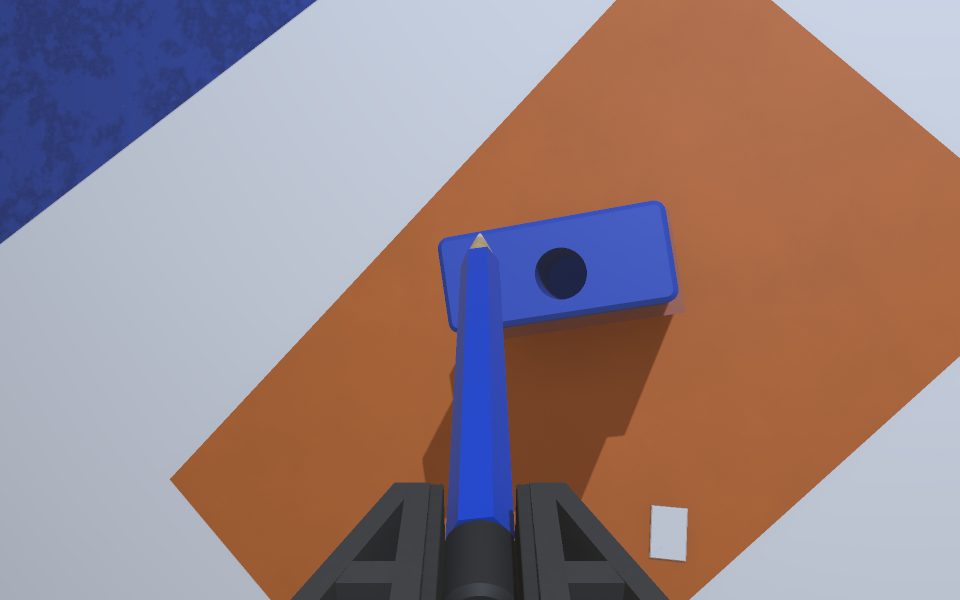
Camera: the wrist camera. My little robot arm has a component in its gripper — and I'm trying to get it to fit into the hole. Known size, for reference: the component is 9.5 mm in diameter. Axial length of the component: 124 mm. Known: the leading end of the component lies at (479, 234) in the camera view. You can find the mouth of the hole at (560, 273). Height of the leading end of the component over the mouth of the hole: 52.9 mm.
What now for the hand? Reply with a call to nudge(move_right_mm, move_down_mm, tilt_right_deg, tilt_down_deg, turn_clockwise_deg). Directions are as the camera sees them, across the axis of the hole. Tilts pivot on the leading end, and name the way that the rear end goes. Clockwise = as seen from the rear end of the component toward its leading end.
nudge(16.1, 7.7, -11, -28, 0)
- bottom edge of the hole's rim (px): (560, 299)
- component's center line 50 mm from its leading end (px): (479, 323)
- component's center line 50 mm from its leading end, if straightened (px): (427, 209)
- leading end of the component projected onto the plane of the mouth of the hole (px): (513, 251)
